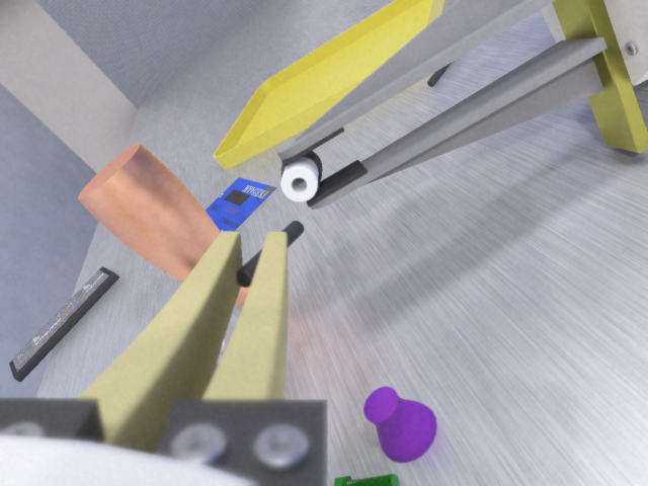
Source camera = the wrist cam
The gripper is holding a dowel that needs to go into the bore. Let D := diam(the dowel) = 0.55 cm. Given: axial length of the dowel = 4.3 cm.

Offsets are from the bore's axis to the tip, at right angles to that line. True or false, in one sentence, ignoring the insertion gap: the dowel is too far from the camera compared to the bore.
True, it is too far from the camera.
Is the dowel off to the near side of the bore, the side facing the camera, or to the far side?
far
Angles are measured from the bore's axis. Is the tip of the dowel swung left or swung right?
It's swung right.
